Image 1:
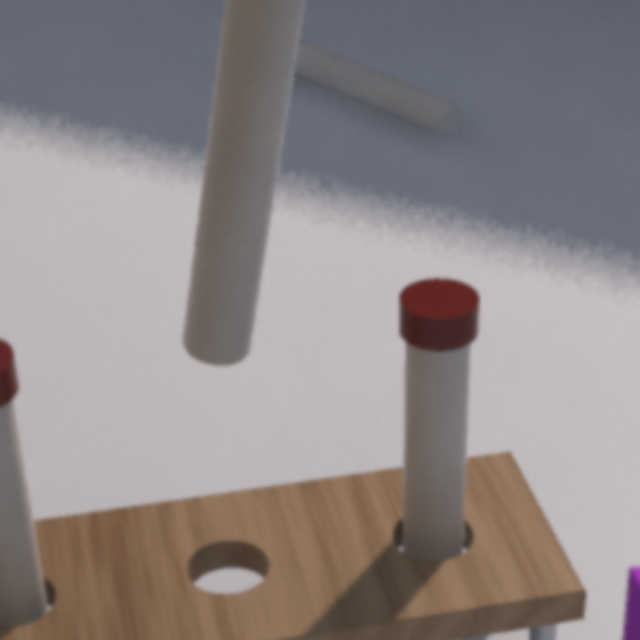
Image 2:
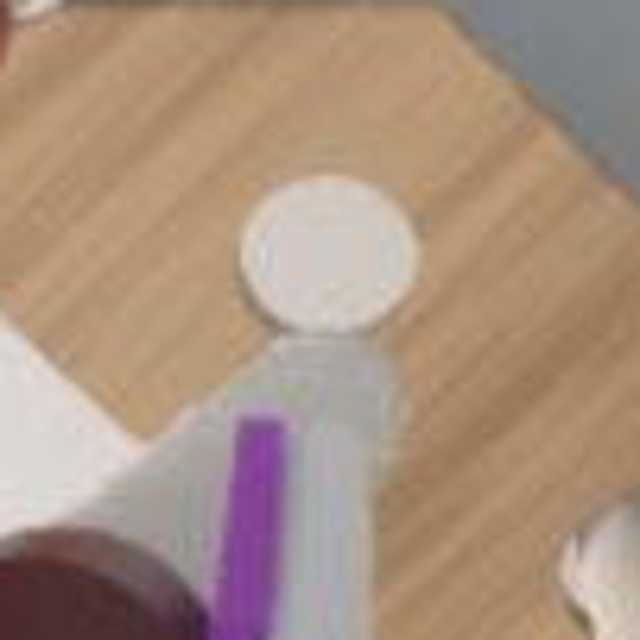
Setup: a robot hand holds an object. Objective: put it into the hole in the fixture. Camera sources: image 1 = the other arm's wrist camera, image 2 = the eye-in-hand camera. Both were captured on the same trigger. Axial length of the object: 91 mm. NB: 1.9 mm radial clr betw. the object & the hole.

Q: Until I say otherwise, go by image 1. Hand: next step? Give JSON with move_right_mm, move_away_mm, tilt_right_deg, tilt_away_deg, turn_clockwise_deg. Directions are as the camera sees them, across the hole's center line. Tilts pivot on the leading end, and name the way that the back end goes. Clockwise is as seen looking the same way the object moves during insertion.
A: {"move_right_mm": -0.5, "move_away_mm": 0.7, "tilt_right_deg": -10, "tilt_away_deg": 0, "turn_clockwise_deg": 0}
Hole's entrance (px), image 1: (227, 566)
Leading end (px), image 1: (215, 349)
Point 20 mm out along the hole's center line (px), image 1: (221, 477)
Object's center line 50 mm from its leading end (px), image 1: (257, 58)
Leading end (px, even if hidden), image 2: (326, 407)
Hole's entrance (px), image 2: (328, 265)
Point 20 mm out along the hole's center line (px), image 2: (326, 324)
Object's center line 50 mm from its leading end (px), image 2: (206, 538)
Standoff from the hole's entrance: 46.7 mm
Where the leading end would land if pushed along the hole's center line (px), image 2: (331, 255)
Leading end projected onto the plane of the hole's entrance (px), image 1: (231, 568)
